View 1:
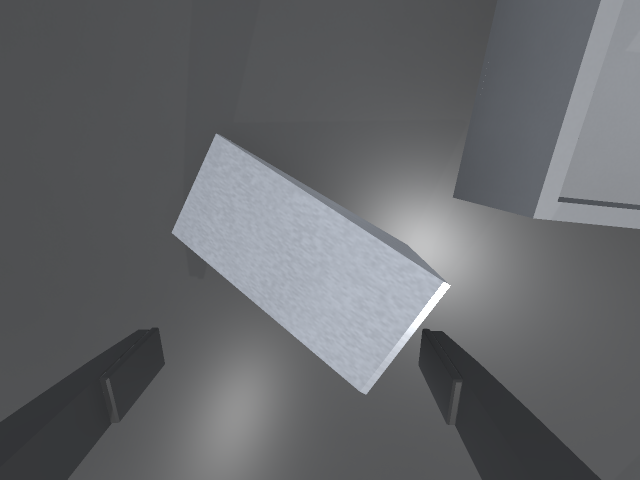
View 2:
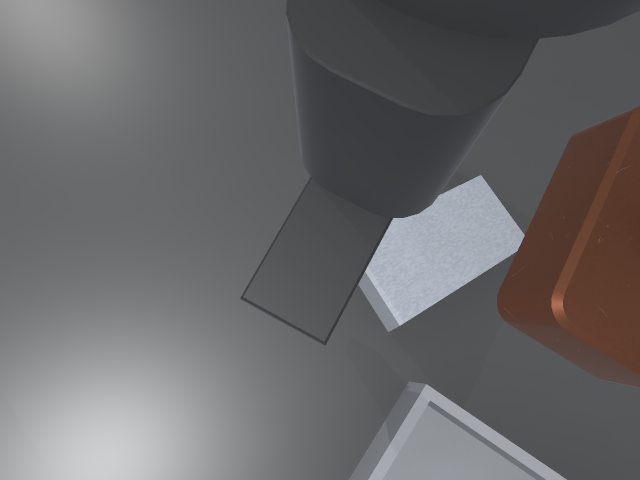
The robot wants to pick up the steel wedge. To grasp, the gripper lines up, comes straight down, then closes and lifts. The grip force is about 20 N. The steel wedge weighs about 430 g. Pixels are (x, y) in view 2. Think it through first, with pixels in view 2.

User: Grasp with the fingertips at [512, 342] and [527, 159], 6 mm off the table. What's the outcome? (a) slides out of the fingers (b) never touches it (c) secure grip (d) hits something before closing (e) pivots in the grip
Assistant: Way in: clear.
The fingers overlap it by 4 mm from their tips.
They meet a corner or a slope.
That's too steep for friction to hold.
Answer: a
